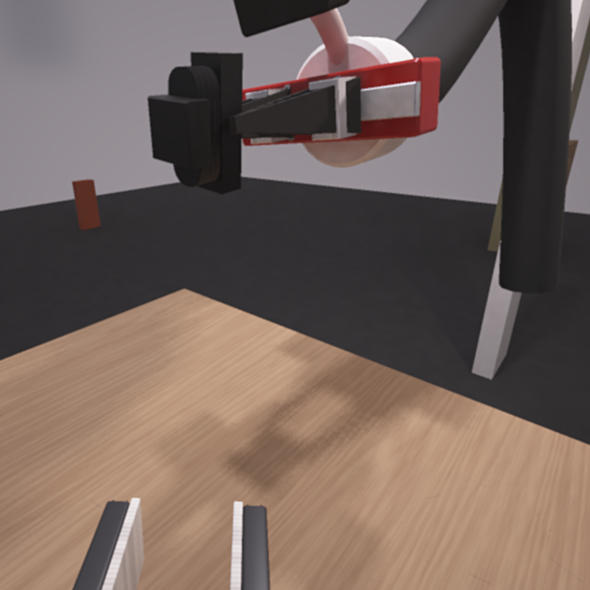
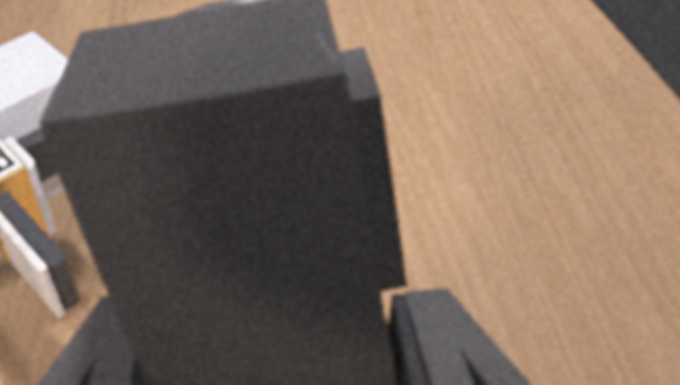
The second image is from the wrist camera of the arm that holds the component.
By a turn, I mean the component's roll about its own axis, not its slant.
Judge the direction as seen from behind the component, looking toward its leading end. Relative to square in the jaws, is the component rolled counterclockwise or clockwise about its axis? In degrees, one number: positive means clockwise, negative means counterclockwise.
-11
